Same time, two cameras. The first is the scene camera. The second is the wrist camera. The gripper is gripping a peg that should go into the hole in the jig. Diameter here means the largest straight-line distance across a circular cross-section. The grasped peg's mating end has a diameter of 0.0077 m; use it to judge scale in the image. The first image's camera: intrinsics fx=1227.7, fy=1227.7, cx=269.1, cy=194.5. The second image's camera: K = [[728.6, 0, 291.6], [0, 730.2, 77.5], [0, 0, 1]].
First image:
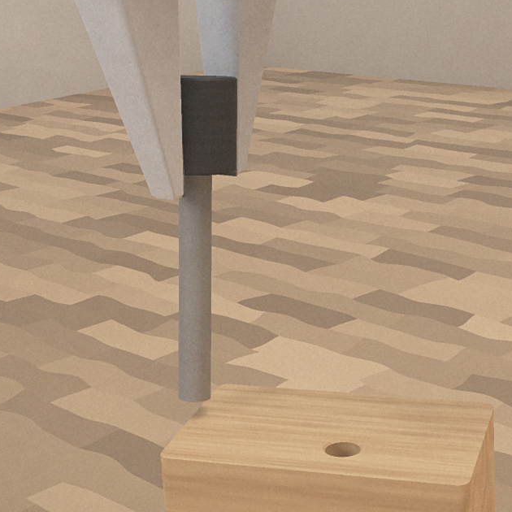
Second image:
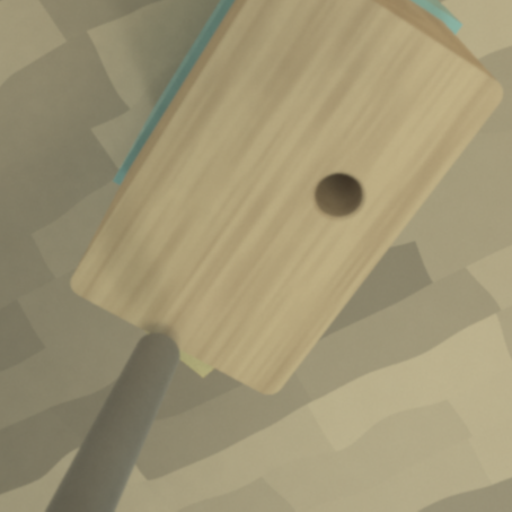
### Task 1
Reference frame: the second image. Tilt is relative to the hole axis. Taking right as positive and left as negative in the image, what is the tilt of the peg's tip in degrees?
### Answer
6°
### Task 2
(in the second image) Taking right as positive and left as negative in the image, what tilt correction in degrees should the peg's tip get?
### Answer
-6°
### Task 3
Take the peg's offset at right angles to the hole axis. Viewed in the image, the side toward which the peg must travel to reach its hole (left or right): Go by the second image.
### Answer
Right
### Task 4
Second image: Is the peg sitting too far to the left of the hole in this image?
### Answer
Yes
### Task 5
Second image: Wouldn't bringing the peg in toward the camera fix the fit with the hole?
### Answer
Yes
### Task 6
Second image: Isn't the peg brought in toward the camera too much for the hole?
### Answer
No
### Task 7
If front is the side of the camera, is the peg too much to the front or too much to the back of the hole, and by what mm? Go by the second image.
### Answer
Too much to the back, 30 mm.
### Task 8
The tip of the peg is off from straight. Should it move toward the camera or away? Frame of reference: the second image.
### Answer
toward
